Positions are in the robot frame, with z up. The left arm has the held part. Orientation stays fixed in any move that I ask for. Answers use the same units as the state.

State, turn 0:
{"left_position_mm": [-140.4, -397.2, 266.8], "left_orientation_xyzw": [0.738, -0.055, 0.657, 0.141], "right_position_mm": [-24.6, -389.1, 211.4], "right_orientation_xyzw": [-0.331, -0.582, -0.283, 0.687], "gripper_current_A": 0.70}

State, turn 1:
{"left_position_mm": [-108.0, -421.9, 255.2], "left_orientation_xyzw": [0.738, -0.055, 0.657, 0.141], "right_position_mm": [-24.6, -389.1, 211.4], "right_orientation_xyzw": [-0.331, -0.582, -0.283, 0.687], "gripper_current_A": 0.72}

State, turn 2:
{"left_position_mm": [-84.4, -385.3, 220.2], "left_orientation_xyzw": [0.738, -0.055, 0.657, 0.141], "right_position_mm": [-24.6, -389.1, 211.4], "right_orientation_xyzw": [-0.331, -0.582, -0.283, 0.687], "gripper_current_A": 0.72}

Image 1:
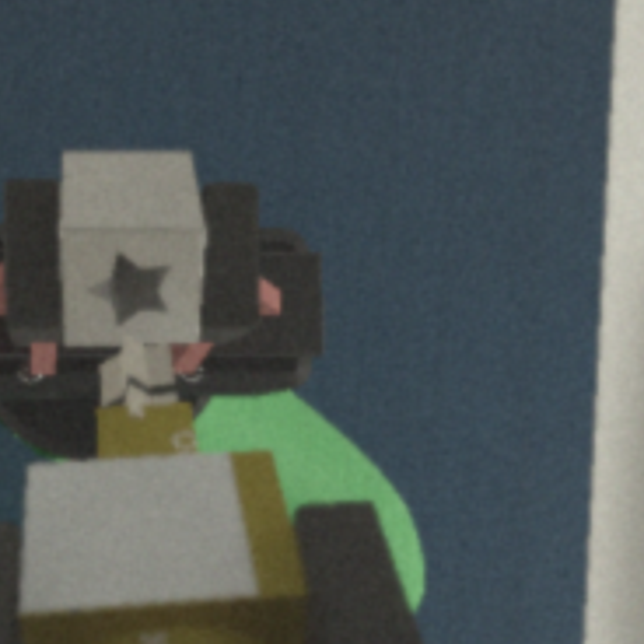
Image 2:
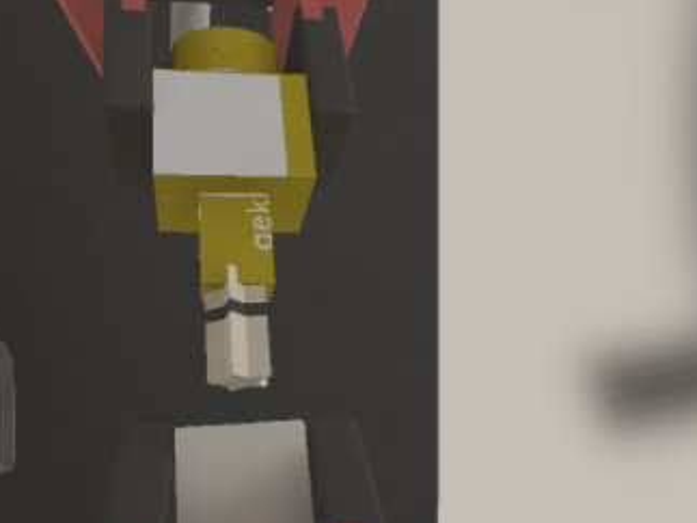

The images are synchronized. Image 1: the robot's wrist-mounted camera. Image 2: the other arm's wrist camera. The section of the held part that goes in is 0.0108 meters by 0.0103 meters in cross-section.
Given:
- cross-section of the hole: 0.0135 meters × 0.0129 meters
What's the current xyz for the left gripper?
[-84.4, -385.3, 220.2]

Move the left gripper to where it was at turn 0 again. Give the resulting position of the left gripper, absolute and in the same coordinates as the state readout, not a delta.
[-140.4, -397.2, 266.8]
